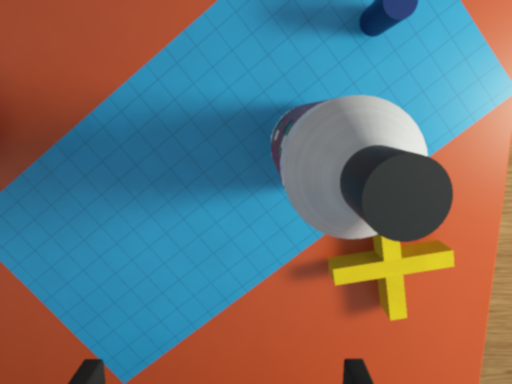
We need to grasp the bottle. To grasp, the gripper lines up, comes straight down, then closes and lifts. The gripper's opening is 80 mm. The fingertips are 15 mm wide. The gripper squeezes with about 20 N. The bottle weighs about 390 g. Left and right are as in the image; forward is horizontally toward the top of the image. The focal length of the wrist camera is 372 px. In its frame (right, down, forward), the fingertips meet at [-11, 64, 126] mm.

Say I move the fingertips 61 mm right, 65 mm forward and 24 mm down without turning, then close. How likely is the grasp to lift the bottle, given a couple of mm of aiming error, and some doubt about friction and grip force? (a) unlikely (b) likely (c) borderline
b

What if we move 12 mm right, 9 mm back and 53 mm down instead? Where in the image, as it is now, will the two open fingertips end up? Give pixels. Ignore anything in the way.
[175, 320] and [340, 320]

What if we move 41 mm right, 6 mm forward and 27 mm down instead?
[231, 322] and [428, 322]
